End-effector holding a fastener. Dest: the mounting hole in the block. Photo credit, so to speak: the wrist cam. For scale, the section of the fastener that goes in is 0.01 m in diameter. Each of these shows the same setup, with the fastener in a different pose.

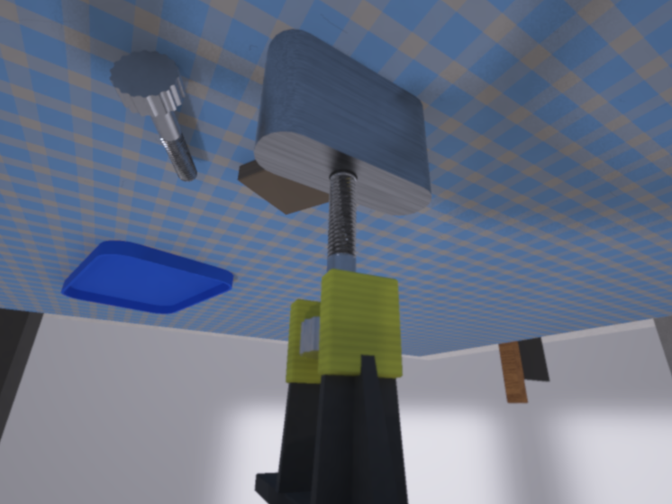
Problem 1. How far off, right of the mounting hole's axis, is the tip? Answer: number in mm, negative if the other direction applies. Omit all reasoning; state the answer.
0.0

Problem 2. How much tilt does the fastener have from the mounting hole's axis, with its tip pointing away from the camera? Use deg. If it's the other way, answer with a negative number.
0

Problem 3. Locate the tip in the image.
x=343, y=180

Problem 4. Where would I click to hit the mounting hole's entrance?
x=343, y=177

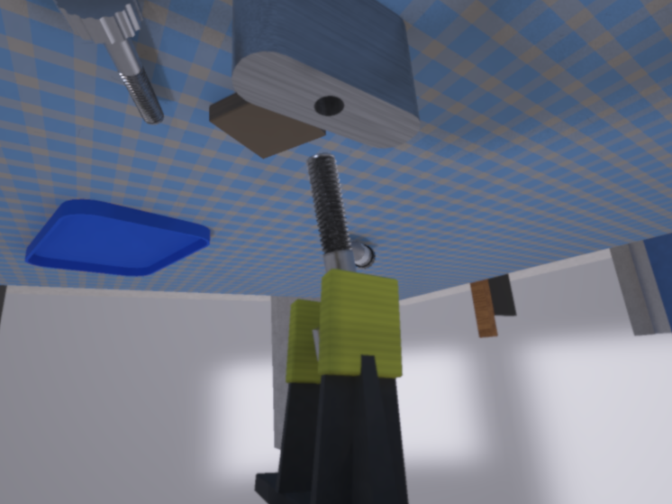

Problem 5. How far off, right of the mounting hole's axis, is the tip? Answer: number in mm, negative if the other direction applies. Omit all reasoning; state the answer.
-4.2

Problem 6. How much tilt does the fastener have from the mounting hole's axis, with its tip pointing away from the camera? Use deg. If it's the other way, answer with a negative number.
-9

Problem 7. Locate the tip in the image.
x=320, y=158

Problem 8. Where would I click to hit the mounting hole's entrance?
x=329, y=106
